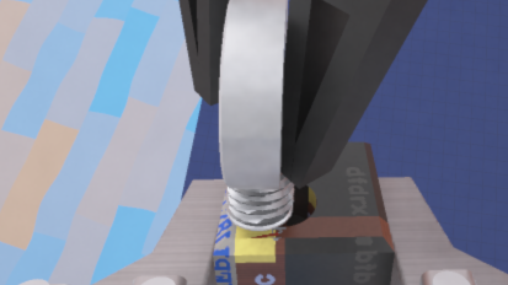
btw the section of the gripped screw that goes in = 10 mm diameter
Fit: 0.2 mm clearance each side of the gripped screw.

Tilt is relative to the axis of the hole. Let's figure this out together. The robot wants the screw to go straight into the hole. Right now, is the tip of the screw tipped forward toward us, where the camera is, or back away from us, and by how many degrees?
Forward toward us, 6 degrees.
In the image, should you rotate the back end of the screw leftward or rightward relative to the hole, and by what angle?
Leftward, 3°
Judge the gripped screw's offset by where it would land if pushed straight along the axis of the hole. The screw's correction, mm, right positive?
4 mm
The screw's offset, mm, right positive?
-4 mm
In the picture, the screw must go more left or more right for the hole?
More right
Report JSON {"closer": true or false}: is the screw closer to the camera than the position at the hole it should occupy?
{"closer": true}
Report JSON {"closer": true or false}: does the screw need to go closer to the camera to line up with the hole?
{"closer": false}
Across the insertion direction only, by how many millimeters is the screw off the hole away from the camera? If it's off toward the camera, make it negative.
-3 mm
